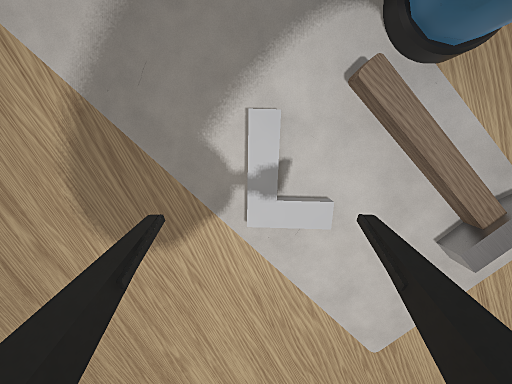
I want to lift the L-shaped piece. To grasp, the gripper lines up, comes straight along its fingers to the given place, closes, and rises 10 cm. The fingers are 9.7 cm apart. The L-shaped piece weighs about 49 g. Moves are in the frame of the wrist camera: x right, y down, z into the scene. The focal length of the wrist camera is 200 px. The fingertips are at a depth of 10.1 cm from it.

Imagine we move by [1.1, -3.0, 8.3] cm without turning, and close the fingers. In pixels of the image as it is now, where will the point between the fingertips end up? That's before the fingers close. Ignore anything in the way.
[270, 173]

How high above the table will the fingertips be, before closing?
1.0 cm

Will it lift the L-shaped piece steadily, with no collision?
Yes.

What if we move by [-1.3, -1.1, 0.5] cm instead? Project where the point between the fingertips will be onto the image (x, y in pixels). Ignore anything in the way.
[236, 195]

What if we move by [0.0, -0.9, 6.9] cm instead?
[258, 195]

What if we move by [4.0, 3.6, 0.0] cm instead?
[338, 288]

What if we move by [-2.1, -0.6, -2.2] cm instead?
[209, 209]

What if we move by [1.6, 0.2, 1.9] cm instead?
[285, 216]

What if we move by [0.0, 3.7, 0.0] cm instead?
[259, 289]

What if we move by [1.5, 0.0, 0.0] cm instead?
[289, 217]

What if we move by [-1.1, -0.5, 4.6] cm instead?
[243, 202]
